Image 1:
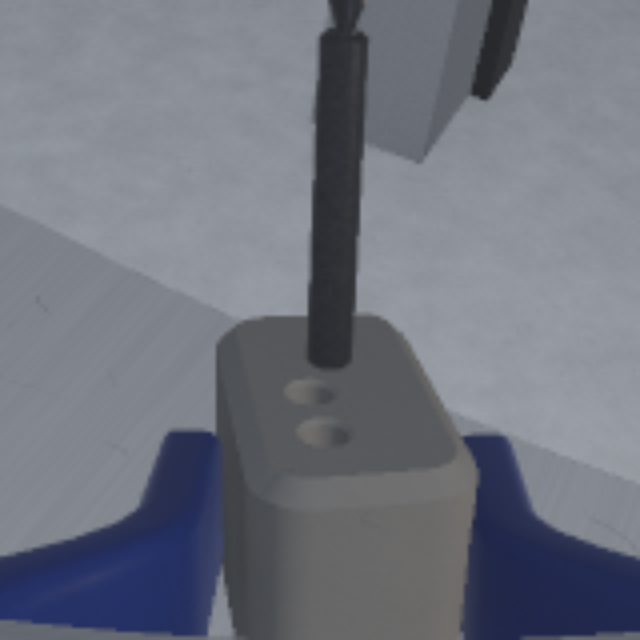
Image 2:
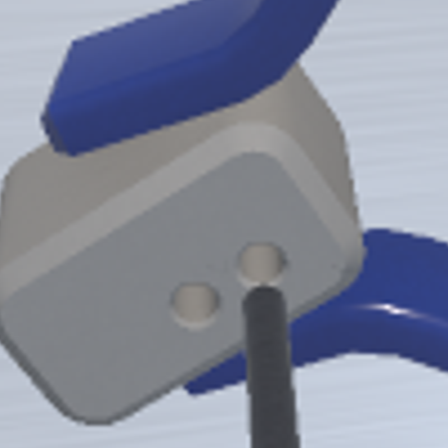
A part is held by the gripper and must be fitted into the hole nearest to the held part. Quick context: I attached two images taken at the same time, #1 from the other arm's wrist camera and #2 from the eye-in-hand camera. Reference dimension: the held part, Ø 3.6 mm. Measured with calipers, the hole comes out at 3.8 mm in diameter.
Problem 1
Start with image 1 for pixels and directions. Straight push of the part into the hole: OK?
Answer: Yes. It's lined up and straight, so guide it straight in.

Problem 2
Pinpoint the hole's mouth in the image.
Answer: [325, 432]

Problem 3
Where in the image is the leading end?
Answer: [329, 361]

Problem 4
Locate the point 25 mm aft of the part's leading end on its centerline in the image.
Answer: [343, 53]

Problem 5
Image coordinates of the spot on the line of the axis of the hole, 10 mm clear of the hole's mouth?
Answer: [330, 323]

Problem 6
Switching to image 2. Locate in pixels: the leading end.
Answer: [264, 302]

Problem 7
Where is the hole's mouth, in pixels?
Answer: [261, 265]

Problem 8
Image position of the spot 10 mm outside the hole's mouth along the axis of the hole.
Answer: [265, 322]

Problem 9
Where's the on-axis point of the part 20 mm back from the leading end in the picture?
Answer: [274, 431]

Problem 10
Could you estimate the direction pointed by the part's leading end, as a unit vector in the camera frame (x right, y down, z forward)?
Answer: [0.00, -0.50, 0.86]

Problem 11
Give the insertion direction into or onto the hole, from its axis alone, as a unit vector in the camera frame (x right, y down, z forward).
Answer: [0.00, -0.50, 0.86]

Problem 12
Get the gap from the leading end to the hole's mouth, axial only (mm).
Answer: 6.6 mm

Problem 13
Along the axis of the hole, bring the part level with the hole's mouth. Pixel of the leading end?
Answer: [261, 265]

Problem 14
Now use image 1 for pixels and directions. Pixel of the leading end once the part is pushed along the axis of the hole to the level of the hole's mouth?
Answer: [325, 432]

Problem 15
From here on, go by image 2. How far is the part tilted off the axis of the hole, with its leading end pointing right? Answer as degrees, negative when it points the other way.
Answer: 0
